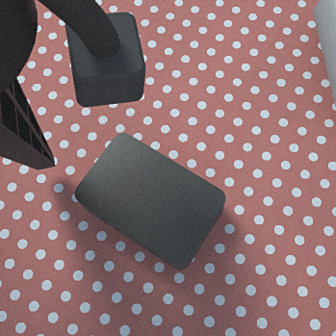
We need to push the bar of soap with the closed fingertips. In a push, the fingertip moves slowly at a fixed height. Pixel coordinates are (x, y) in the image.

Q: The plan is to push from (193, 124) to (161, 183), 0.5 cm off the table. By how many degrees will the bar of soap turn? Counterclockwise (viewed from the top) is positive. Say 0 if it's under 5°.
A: 0

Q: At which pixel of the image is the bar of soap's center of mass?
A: (151, 200)

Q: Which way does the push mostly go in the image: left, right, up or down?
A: down
